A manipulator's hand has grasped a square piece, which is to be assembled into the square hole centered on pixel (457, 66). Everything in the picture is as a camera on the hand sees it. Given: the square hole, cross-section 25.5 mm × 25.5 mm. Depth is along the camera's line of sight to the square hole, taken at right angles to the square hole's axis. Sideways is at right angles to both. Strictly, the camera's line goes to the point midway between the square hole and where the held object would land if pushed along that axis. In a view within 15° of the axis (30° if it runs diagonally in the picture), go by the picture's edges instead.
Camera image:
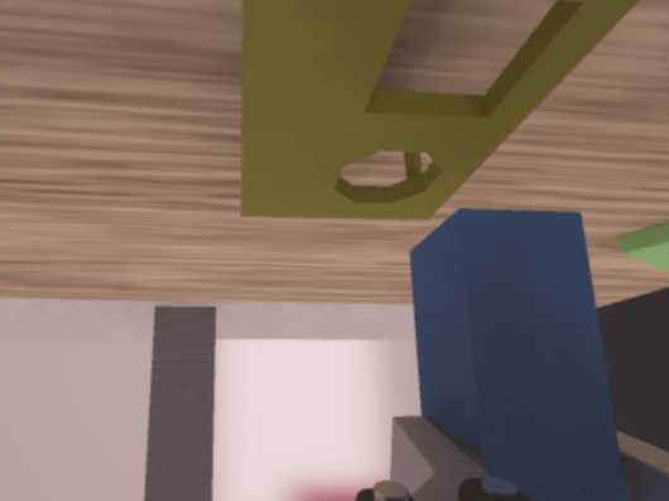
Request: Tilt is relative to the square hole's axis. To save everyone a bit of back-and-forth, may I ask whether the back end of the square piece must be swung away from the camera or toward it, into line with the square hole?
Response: Toward
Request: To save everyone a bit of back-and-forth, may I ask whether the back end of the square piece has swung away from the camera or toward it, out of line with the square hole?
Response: Away
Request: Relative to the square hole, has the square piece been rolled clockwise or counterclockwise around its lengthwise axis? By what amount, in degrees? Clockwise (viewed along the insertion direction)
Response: 0 deg
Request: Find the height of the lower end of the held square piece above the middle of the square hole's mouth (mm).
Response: 18 mm
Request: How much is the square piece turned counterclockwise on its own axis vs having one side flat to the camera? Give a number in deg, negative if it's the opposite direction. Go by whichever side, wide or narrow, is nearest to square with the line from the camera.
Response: -31
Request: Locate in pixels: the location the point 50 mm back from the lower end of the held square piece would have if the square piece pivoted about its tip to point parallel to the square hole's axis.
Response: (519, 468)
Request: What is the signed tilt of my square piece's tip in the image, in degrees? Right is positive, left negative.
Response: 2°
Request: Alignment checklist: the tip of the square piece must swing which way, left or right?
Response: left
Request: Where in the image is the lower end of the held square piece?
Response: (485, 232)
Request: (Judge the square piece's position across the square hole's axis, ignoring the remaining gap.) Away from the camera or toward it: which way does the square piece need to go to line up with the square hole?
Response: toward
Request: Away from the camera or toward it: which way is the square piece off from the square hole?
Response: away
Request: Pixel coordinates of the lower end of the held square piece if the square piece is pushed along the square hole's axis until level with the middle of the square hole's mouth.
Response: (474, 160)
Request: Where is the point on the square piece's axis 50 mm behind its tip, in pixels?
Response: (511, 466)
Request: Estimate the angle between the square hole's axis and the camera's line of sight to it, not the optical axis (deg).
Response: 51 deg
